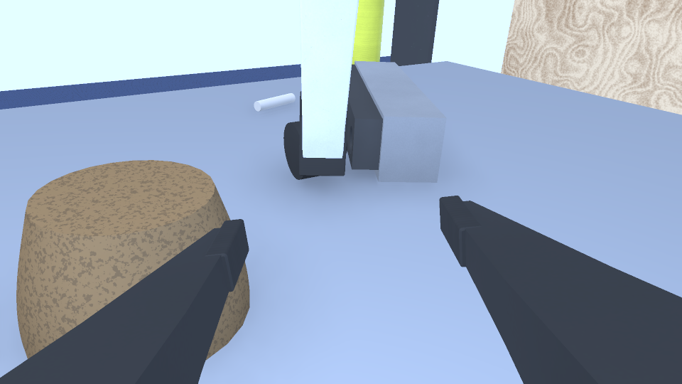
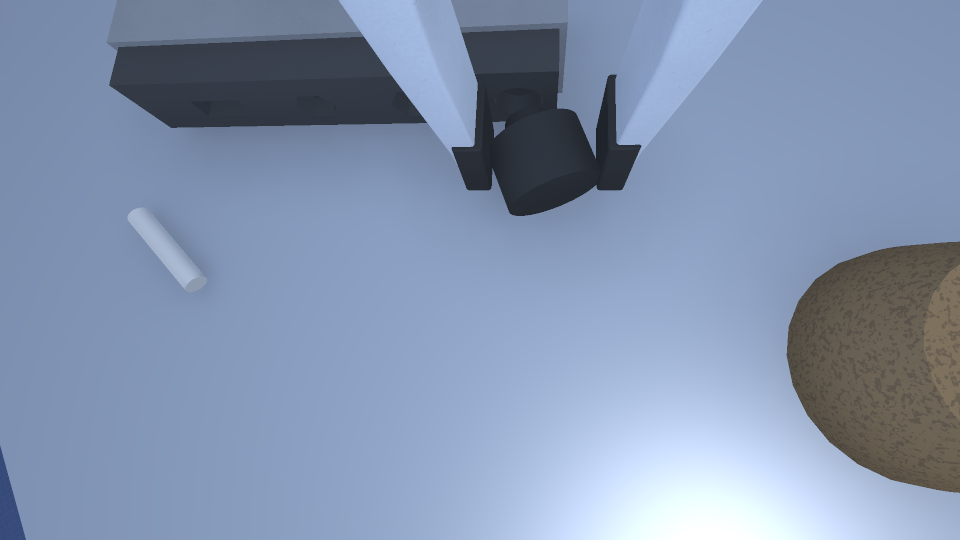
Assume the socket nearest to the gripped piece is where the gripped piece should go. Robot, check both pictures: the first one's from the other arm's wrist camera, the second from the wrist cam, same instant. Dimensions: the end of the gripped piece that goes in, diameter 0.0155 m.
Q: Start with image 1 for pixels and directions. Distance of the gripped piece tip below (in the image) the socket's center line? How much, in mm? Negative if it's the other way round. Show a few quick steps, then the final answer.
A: Tip at (342, 143), socket at (350, 139)
Gap along the axis ≈ 5.4 mm
Pushed straight in, it lands at (351, 143)
Its miss has a component of 4.1 px down in the image
Scale that way ≈ 1.7 px/mm
Offset = 4.1 / 1.7 = 2.4 mm
Answer: 2.4

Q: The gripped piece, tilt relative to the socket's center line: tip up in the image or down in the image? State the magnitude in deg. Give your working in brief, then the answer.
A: Tip at (342, 143)
30 mm back along its center line: (294, 151)
If it were straight, that would be at (290, 142)
The difference has a component of 8.7 px down in the image
At about 1.75 px/mm, that's 8.7 / 1.75 = 5.0 mm
Its back end leans asin(5.0 / 30) = 10° that way, so its tip points up in the image
Answer: Up, 10°

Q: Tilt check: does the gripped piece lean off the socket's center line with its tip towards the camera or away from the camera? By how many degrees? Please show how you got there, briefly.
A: If it were straight, the gripped piece would be seen about 85° from end-on
It's seen about 66° from end-on
Its back end leans 85 - 66 = 19° towards the camera, so its tip points away from the camera
Answer: Away, 19°

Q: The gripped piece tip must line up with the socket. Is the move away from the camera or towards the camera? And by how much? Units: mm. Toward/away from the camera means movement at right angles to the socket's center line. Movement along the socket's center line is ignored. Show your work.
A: Image 1: tip at (342, 143), socket at (350, 139)
Image 2: tip at (524, 118), socket at (518, 101)
Let g be the gap along the axis, d the offset away from image 1's camera, and s the offset downward in image 1
s ≈ 2.4 mm
In image 1 it looks 5.2 mm out along the axis: 0.99 g + 0.11 d = 5.2
In image 2 it looks 2.3 mm across the axis (right is positive): -0.92 d + 0.39 s = 2.3
Solving: g = 5.4 mm, d = -1.5 mm
Answer: Away, 1.5 mm
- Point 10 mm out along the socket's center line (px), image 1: (334, 139)
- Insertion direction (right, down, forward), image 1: [1.00, 0.01, 0.09]
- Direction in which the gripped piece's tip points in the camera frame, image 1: [0.90, -0.19, 0.39]
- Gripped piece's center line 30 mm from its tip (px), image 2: (554, 193)
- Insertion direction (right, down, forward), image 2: [0.05, -0.97, 0.23]
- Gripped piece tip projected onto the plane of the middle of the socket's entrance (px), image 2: (525, 104)

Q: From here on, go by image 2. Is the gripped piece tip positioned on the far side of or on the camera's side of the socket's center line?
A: Far side

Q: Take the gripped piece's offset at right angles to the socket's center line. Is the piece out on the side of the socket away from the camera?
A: Yes
